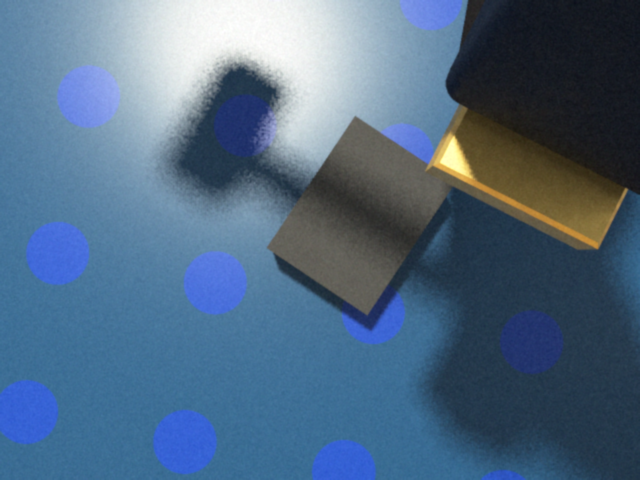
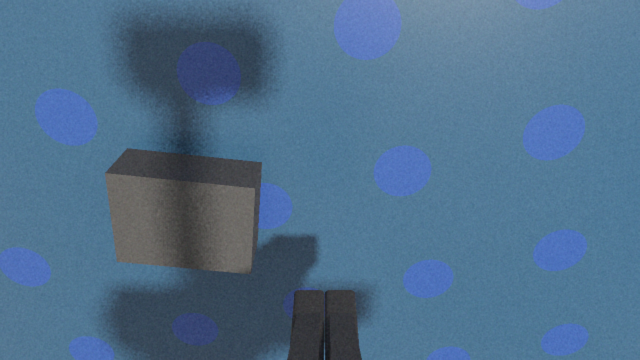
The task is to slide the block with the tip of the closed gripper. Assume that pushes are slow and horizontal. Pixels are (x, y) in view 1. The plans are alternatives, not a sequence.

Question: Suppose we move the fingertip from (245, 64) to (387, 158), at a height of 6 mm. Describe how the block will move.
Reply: It slides, and turns clockwise by about 35° (seen from above).

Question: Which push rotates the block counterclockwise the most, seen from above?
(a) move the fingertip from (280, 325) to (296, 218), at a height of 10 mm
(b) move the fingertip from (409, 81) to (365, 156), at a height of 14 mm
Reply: (b)

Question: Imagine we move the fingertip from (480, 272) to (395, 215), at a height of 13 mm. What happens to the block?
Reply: It slides, and turns counterclockwise by about 5° (seen from above).

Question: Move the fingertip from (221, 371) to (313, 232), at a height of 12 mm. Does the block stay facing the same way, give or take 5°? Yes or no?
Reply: No

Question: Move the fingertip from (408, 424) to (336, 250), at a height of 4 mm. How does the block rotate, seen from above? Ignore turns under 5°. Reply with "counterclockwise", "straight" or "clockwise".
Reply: clockwise
